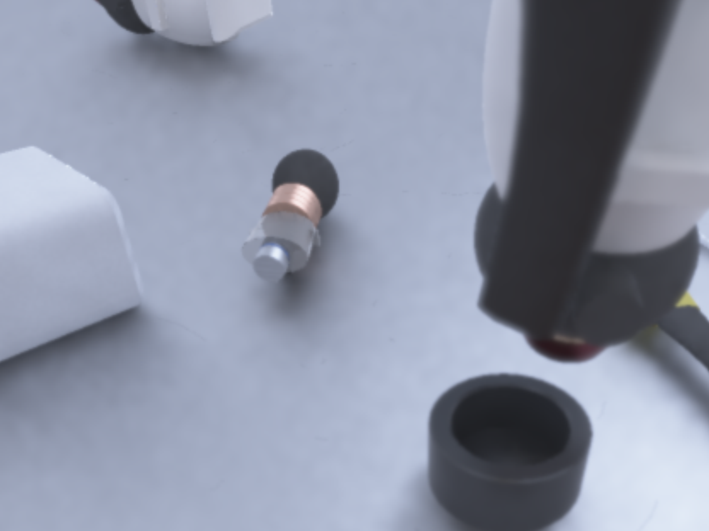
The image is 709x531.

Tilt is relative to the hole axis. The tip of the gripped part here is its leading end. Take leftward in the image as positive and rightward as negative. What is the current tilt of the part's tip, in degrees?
3°
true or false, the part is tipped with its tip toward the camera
false
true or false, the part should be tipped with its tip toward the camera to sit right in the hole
true
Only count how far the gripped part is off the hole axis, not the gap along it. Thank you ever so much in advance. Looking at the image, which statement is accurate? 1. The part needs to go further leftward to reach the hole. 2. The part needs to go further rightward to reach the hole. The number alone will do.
1
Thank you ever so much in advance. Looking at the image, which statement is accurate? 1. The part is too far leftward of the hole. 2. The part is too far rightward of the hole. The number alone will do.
2
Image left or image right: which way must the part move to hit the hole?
Image left
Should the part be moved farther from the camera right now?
No
